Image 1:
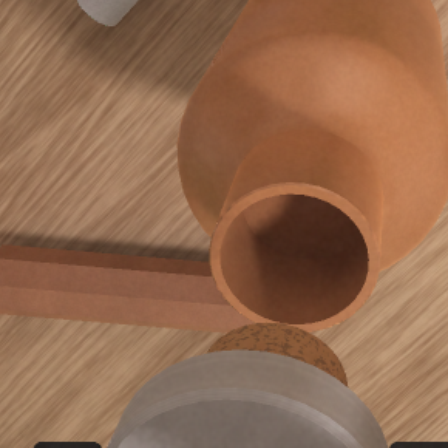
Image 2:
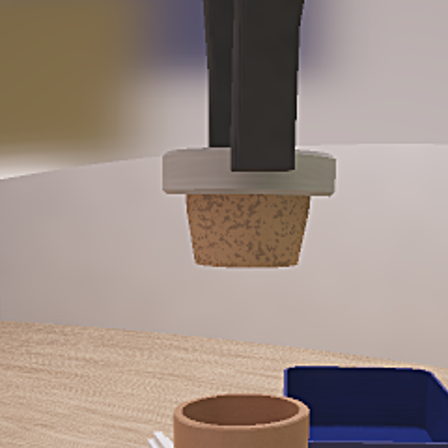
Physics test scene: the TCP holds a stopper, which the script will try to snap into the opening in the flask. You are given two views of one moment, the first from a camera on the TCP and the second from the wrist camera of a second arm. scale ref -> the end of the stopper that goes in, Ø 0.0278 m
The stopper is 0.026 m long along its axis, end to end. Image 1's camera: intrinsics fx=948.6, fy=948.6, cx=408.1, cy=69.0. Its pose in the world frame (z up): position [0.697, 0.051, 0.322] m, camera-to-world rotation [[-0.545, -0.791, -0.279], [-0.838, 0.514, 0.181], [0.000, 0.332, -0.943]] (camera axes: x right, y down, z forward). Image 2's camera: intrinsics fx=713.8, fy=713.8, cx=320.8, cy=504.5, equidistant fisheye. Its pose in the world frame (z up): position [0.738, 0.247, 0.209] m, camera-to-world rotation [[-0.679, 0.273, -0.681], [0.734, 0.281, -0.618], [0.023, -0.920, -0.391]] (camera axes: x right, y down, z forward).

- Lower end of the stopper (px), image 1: (273, 385)
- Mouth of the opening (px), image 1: (294, 260)
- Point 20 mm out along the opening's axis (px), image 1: (281, 322)
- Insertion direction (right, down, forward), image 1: [0.00, -0.33, 0.94]
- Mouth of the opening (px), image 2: (240, 408)
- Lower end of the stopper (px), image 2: (246, 262)
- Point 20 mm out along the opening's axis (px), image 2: (240, 326)
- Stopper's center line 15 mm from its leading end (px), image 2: (248, 198)
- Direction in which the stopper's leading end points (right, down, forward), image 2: [-0.05, 0.91, 0.42]
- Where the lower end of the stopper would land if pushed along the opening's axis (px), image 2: (246, 407)
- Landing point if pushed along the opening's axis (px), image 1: (297, 268)

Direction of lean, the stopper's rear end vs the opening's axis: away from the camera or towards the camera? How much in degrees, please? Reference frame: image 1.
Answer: 1° away

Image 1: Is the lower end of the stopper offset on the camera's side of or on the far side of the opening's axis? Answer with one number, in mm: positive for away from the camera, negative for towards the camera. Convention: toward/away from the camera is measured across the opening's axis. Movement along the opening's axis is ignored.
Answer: 1

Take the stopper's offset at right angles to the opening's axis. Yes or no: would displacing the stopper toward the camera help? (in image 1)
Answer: Yes

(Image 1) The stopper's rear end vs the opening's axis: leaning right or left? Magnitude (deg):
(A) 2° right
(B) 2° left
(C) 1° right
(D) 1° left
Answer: B

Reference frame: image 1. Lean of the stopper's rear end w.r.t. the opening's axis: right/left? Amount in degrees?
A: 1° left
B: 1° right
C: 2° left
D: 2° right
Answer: C

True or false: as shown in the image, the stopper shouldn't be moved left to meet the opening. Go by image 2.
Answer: False
